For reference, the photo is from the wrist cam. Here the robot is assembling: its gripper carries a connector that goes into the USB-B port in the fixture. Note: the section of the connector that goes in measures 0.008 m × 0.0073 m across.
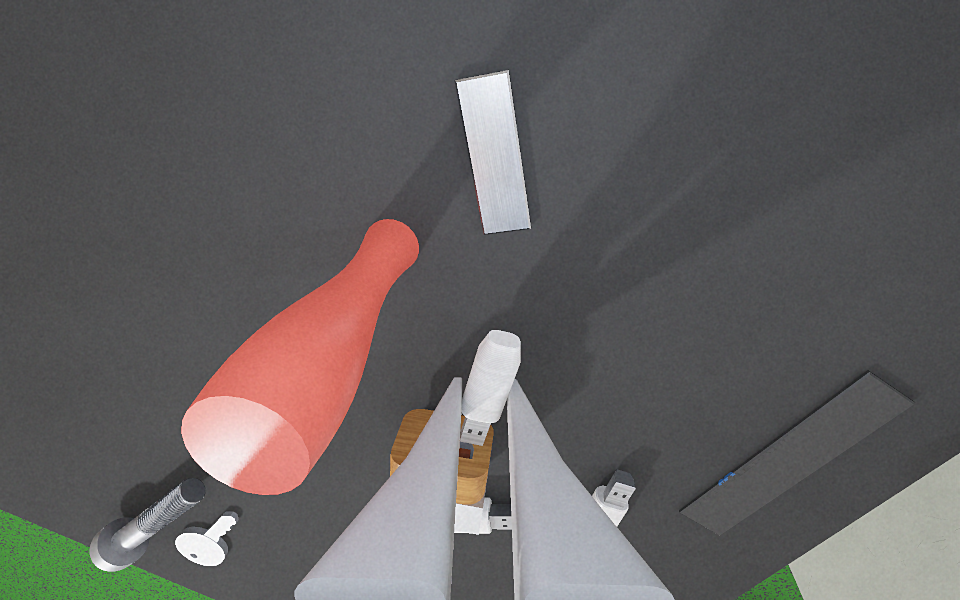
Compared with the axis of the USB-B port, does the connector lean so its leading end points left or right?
left
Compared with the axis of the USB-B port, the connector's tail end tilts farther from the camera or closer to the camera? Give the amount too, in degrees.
0.1 degrees closer
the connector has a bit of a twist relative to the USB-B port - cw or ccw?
ccw
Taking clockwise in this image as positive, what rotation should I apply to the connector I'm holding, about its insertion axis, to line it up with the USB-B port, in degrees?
+6.5°
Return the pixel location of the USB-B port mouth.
(461, 448)
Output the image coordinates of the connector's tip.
(471, 436)
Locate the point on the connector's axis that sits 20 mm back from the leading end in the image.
(486, 392)
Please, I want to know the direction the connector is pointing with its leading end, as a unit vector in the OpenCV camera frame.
[-0.25, 0.84, 0.48]
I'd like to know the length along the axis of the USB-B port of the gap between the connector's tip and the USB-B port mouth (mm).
6.8
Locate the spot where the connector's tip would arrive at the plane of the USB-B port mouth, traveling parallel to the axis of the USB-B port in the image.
(469, 450)
